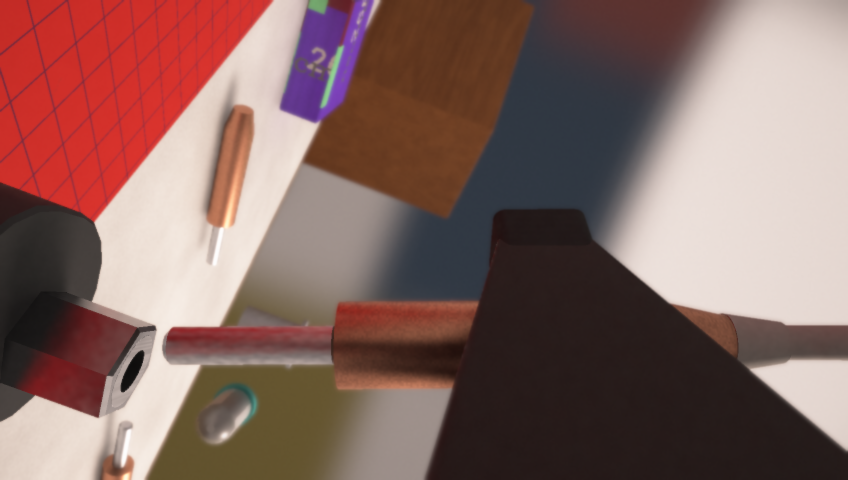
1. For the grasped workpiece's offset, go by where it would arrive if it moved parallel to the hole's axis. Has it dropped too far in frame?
No

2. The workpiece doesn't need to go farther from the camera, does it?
No, it doesn't.

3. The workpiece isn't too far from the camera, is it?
Yes, it is.

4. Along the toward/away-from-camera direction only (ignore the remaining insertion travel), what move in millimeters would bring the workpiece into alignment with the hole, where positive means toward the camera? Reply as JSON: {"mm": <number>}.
{"mm": 1.0}

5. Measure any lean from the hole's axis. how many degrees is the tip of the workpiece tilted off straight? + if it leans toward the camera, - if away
-8.6°

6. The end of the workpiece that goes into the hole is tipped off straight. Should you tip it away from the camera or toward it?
toward

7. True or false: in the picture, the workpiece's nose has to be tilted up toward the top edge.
True

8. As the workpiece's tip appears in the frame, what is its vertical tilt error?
Tip tilted down

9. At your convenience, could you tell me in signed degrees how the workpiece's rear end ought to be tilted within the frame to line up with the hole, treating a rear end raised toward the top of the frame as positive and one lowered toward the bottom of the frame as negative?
-19.6°
